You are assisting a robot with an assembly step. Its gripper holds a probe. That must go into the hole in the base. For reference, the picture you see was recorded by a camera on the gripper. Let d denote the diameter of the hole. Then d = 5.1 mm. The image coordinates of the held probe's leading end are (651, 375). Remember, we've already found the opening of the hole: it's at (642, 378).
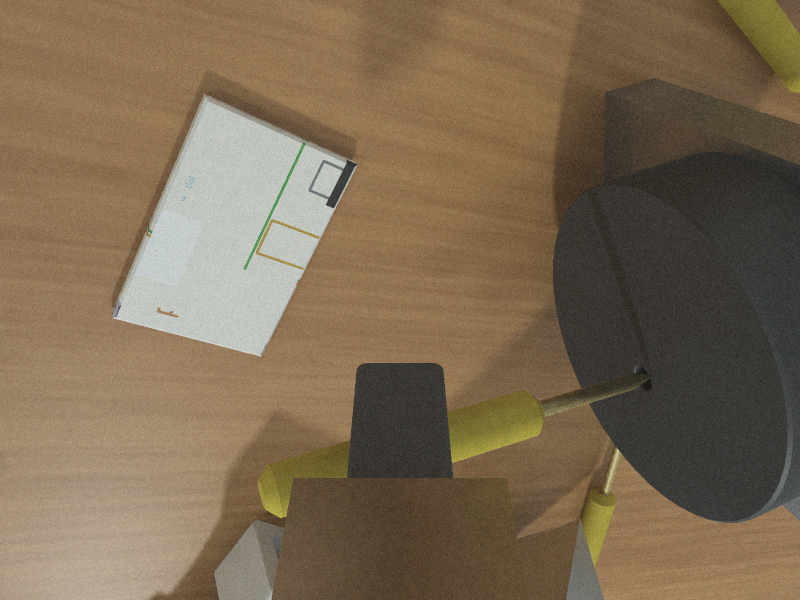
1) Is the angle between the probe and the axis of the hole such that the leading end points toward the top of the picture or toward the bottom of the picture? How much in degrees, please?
Down, 3.8°

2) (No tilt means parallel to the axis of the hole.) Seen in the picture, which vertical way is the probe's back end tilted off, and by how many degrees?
Up, 3.8°

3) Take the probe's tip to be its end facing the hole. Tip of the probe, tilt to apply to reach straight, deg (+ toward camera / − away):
8.7°

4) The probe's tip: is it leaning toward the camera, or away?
away

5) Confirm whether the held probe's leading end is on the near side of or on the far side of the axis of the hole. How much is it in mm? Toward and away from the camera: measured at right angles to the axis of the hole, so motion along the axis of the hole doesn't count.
Near side, 4.0 mm

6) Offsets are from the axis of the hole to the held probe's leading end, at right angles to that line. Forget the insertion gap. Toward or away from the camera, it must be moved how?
Away from the camera

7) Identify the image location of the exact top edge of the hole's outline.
(637, 367)

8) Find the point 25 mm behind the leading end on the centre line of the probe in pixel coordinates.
(545, 407)

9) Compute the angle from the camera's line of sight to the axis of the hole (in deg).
60.9°

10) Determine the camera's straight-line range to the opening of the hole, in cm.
15.2 cm

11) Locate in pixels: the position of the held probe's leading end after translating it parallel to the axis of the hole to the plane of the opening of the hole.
(652, 375)
